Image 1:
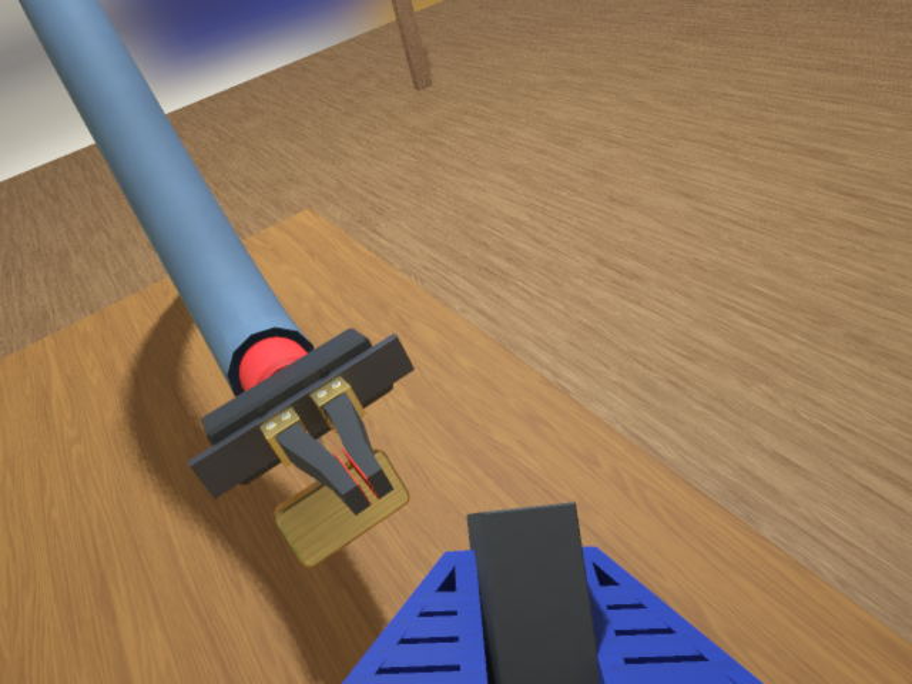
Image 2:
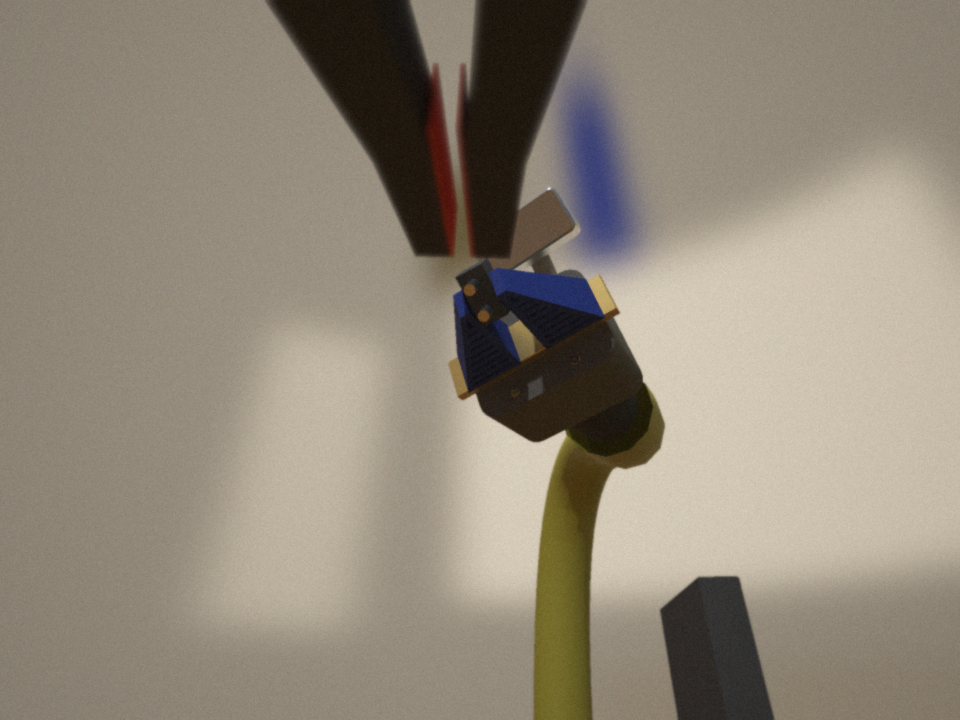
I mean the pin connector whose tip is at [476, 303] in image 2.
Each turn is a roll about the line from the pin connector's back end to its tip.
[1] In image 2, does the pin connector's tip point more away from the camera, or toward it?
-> Toward

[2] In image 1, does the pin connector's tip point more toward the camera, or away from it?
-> Away

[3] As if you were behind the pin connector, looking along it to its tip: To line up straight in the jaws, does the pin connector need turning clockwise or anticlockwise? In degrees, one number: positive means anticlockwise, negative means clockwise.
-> -4

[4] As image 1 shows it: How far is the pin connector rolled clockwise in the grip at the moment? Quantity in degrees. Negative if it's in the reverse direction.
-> -4

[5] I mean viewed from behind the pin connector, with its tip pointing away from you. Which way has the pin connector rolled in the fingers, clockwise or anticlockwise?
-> Anticlockwise
